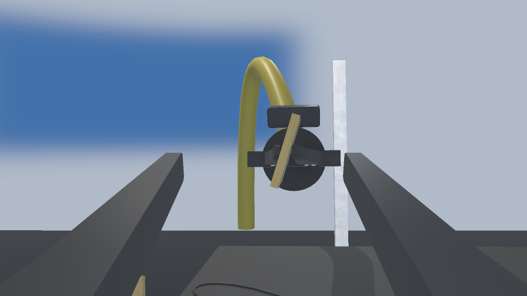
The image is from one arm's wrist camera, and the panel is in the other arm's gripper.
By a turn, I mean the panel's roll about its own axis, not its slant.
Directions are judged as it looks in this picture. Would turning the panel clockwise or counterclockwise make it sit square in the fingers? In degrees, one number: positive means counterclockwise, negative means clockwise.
+17.8
